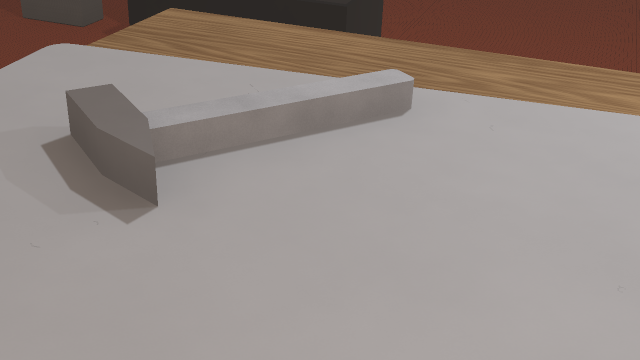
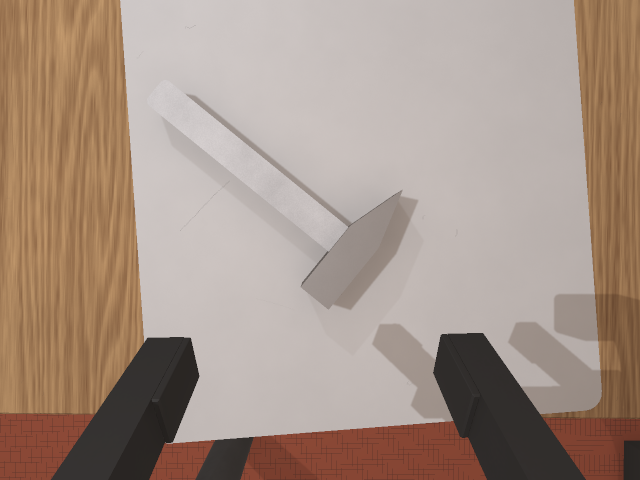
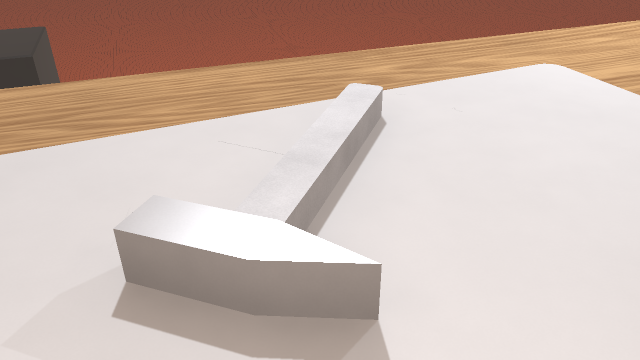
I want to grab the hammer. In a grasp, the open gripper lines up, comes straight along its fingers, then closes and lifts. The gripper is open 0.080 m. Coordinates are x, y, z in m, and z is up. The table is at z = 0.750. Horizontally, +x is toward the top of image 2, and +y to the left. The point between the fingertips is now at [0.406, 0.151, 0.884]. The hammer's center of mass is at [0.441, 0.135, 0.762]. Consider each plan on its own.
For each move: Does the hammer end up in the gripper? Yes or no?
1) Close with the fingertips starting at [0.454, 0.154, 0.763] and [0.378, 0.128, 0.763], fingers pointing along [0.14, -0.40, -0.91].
No
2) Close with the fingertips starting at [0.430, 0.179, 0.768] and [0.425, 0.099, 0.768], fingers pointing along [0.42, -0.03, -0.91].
Yes
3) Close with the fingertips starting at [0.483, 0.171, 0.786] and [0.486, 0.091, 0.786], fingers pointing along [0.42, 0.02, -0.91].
No
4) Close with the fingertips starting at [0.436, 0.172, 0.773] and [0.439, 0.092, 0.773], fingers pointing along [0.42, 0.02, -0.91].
No
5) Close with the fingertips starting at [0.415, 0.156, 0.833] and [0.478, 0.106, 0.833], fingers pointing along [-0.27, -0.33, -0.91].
No
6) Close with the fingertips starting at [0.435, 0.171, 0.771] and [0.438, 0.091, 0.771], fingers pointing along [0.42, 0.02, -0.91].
No
